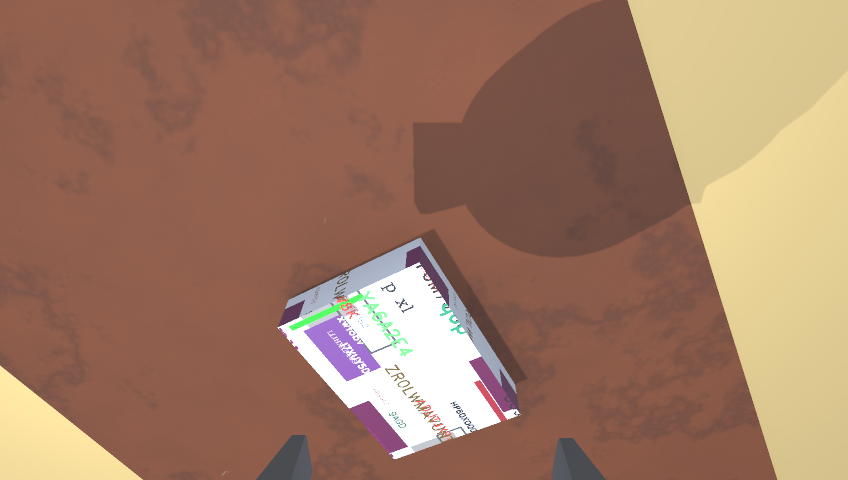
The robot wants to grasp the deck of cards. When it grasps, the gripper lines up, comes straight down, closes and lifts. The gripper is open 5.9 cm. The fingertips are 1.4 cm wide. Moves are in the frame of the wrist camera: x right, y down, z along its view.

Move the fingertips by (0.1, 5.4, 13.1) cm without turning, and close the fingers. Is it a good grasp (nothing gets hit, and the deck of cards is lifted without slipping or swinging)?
No

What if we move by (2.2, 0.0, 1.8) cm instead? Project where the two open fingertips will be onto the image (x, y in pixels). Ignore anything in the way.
(402, 424) and (617, 427)

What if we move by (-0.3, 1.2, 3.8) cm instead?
(326, 442) and (515, 444)
